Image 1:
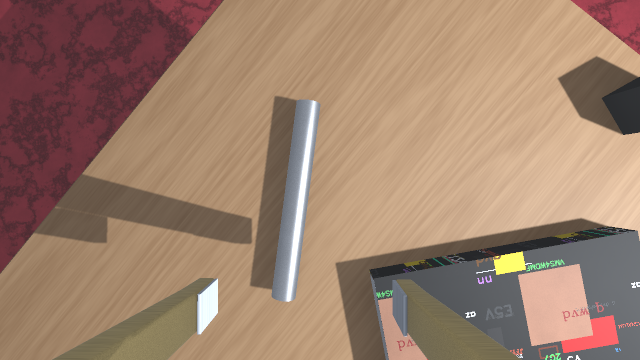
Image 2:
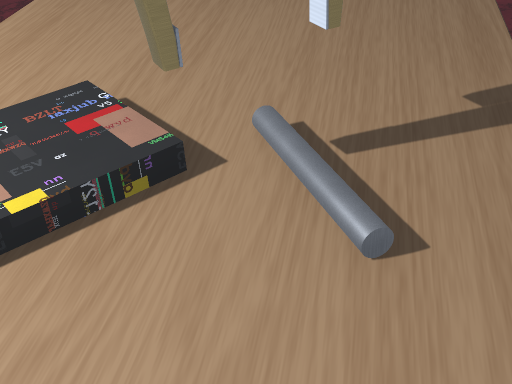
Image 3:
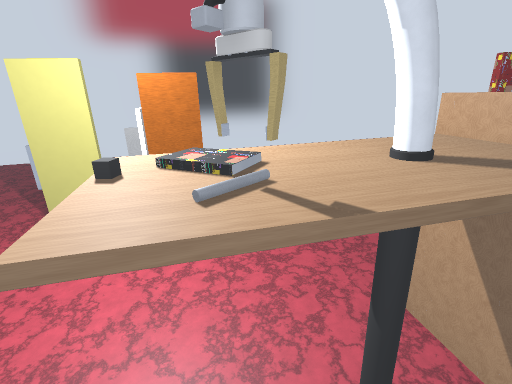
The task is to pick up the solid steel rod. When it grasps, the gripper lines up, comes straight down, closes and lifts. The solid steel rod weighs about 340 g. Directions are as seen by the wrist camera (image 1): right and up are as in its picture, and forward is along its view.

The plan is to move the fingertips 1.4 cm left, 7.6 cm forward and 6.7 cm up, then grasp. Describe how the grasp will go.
It's held firmly, and lifts cleanly.

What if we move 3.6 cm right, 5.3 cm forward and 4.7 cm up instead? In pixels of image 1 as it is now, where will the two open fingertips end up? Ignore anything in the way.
[292, 202] and [422, 203]

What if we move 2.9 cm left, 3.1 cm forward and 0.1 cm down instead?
[191, 278] and [336, 279]

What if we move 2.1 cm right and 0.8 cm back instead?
[252, 302] and [436, 303]

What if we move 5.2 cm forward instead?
[243, 266] and [374, 267]
